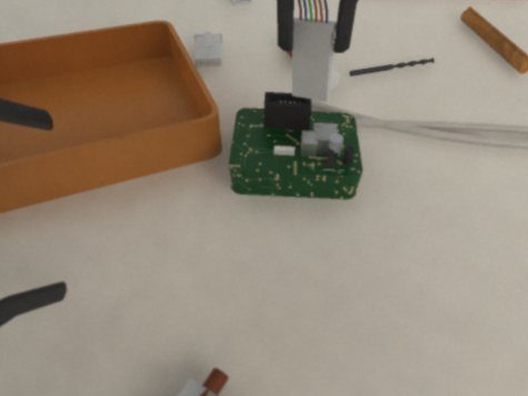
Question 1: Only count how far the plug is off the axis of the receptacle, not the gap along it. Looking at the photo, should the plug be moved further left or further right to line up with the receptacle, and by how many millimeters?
Further left, 9.5 mm
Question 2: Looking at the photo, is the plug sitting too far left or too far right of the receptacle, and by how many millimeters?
Too far right, 9.5 mm
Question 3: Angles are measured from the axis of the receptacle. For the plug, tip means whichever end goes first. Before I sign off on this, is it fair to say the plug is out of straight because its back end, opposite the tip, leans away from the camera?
Yes
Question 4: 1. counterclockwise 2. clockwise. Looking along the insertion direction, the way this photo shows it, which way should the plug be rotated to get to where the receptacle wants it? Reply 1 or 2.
1
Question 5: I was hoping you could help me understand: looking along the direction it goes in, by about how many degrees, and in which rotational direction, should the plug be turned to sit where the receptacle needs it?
21° counterclockwise
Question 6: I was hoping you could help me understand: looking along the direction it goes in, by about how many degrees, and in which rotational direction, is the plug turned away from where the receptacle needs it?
21° clockwise
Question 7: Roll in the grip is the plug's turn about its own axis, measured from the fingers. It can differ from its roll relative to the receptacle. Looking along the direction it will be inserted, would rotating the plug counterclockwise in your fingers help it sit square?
Yes
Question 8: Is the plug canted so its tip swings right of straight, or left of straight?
Right
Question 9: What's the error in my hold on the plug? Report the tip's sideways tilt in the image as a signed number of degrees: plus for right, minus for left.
4°
